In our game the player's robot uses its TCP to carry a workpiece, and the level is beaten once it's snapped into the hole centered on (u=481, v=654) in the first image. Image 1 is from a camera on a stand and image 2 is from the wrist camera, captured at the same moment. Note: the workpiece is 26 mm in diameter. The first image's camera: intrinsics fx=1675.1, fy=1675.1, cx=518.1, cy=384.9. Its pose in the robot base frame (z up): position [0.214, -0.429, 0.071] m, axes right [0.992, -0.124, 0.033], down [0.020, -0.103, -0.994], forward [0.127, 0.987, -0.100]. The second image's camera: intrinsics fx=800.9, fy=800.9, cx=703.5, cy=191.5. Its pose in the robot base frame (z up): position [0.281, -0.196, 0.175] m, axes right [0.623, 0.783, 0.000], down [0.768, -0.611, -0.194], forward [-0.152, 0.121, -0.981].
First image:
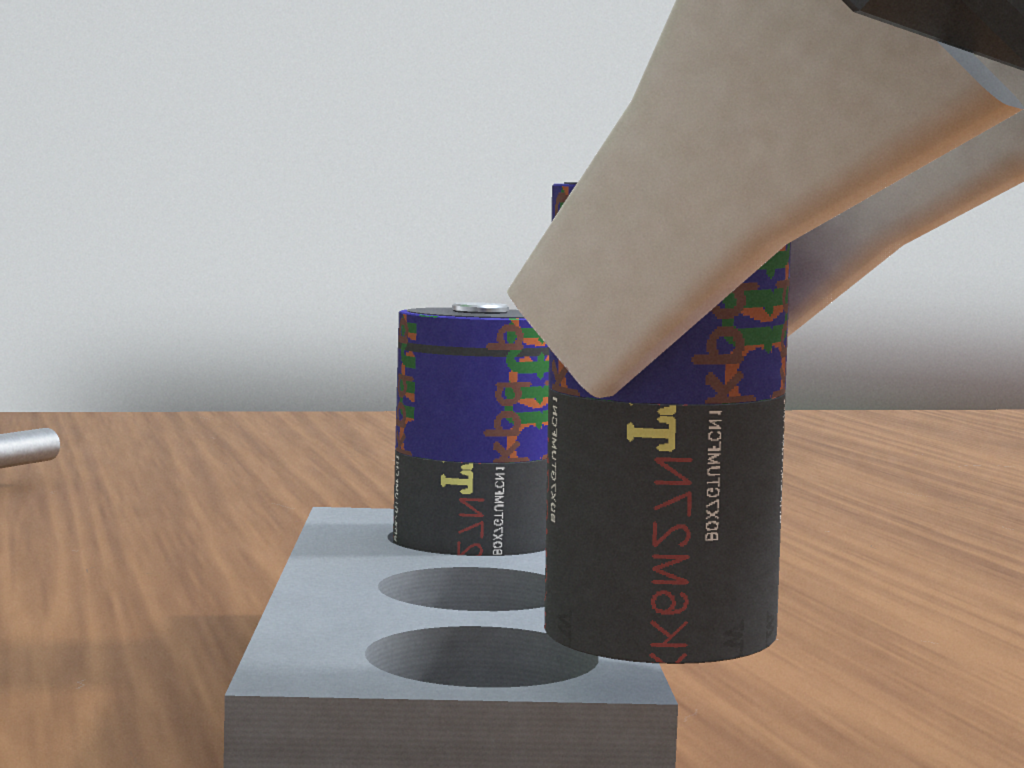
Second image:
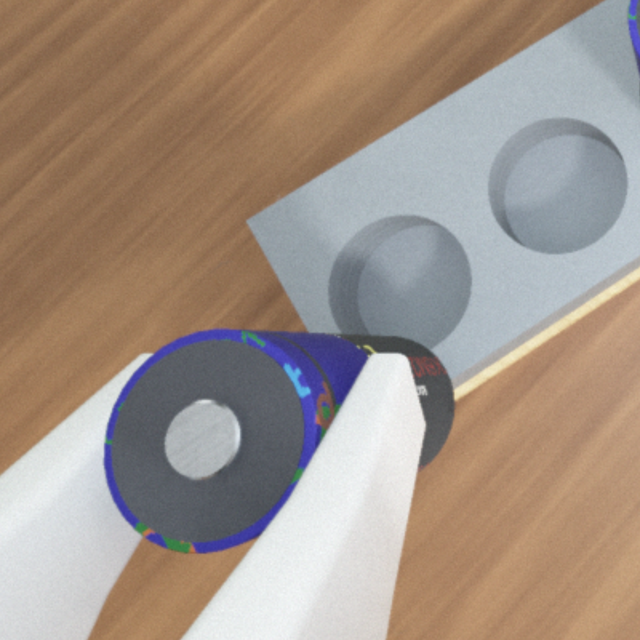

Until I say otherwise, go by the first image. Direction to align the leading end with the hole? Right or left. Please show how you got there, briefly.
Leading end at x=659, y=632, hole at x=481, y=654
Gap along the axis ≈ 6.1 mm
Pushed straight in, it lands at x=657, y=685
Its miss has a component of 176.4 px right
Scale that way ≈ 8.64 px/mm
Offset = 176.4 / 8.64 = 20.4 mm
Final answer: left

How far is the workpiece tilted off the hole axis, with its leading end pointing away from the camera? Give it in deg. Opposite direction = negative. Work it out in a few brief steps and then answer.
Leading end at x=659, y=632
20 mm back along its center line: x=664, y=456
If it were straight, that would be at x=667, y=455
The difference has a component of 0.8 px toward the camera
At about 1.34 px/mm, that's 0.8 / 1.34 = 0.6 mm
Its back end leans asin(0.6 / 20) = 2° that way, so its leading end points away from the camera
Final answer: 2

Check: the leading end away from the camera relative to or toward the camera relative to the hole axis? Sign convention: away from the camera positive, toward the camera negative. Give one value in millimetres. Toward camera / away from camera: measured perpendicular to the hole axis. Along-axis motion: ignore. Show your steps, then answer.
The first image: leading end at x=659, y=632, hole at x=481, y=654
The second image: leading end at x=384, y=408, hole at x=400, y=285
Let g be the gap along the axis, d the offset away from the first image's camera, and s the offset to the right in the first image
s ≈ 20.4 mm
In the first image it looks 3.1 mm out along the axis: 0.97 g + 0.26 d - 0.01 s = 3.1
In the second image it looks -3.2 mm out along the axis: 0.36 g - 0.7 d - 0.61 s = -3.2
Solving: g = 6.1 mm, d = -10.1 mm
Final answer: -10.1

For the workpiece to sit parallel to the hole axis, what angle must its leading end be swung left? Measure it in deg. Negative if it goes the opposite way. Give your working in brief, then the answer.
Leading end at x=659, y=632
20 mm back along its center line: x=664, y=456
If it were straight, that would be at x=667, y=455
The difference has a component of 3.0 px left
At about 9.04 px/mm, that's 3.0 / 9.04 = 0.3 mm
Its back end leans asin(0.3 / 20) = 1° that way, so its leading end points right
Final answer: 1

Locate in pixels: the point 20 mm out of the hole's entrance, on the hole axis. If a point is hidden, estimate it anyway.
x=487, y=488

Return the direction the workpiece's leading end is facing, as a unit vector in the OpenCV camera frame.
[-0.02, 0.99, 0.13]

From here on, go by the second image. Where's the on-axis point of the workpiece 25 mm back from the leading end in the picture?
x=314, y=420

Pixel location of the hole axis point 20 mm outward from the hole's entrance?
x=356, y=276

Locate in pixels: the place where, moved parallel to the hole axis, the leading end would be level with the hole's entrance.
x=397, y=406
